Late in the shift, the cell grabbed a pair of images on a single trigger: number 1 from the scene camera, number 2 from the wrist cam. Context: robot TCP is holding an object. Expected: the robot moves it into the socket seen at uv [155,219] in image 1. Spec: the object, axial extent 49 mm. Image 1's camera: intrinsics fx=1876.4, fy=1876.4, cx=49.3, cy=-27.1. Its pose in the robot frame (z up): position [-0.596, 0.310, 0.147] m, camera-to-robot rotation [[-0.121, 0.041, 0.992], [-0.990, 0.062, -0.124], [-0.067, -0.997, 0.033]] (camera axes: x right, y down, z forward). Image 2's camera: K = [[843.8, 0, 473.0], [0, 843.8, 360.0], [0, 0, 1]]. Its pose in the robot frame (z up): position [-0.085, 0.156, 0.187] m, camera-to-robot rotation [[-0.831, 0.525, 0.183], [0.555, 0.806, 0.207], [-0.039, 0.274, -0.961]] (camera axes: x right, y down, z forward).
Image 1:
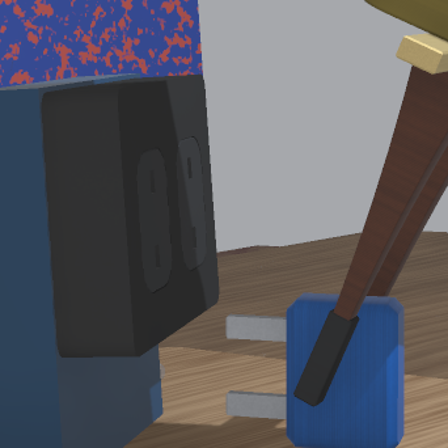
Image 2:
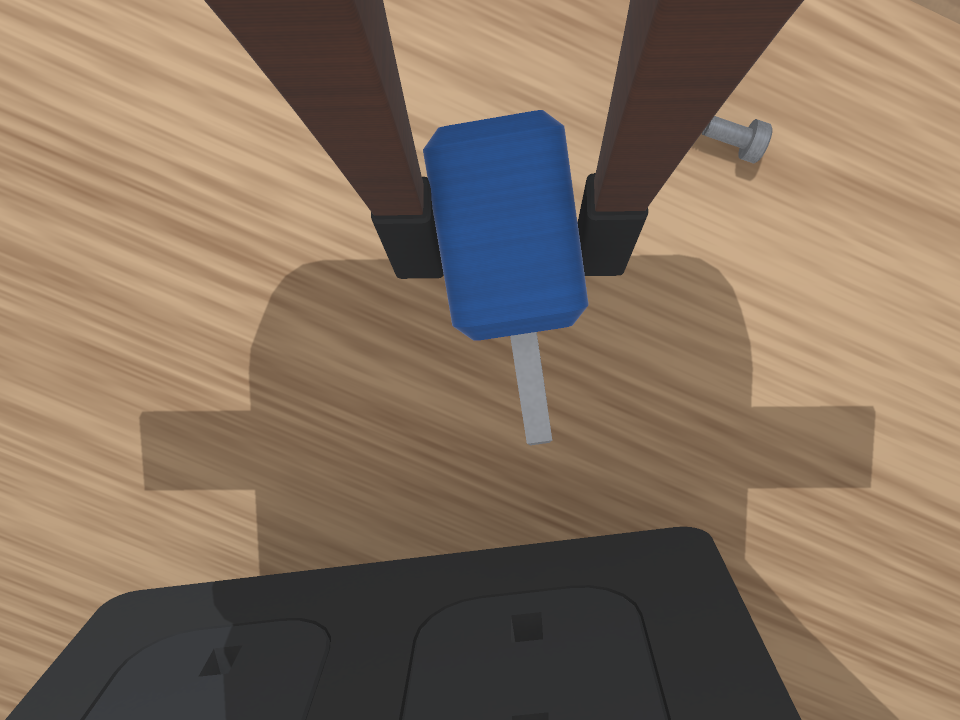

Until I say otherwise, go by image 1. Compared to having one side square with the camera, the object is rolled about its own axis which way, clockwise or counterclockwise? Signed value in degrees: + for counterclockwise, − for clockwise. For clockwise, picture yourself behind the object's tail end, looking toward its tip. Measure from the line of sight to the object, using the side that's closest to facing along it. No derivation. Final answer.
11

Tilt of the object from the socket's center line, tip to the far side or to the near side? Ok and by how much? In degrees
1° to the near side

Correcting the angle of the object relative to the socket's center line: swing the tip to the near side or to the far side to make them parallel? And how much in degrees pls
1° to the far side

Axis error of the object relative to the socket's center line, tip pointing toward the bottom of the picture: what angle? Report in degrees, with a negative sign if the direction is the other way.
-4

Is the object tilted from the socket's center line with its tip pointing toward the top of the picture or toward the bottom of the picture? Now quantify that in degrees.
4° up

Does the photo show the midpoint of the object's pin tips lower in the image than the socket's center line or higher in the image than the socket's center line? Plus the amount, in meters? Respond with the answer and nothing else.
0.0420 m lower

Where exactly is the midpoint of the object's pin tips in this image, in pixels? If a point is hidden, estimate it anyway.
(227, 364)

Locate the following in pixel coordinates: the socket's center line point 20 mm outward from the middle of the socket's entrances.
(221, 217)

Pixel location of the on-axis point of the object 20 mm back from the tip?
(296, 368)

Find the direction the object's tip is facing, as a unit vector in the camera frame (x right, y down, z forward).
[-0.95, 0.00, 0.30]

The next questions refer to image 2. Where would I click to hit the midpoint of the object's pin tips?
(537, 420)

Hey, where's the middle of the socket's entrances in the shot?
(528, 675)

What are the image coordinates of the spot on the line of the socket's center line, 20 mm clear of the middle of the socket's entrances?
(507, 538)

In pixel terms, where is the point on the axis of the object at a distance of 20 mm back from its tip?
(520, 306)

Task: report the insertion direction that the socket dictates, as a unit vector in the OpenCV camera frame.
[0.15, 0.95, 0.27]

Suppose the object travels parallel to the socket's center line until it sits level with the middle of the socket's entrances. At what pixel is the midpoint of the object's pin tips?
(552, 524)

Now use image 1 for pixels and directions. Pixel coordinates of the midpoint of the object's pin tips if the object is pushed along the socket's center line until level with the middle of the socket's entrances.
(160, 365)
